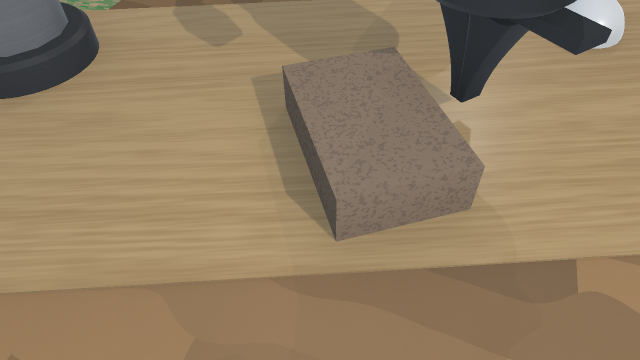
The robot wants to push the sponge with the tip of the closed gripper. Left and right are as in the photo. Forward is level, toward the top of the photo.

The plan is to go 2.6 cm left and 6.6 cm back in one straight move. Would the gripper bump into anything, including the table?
Yes
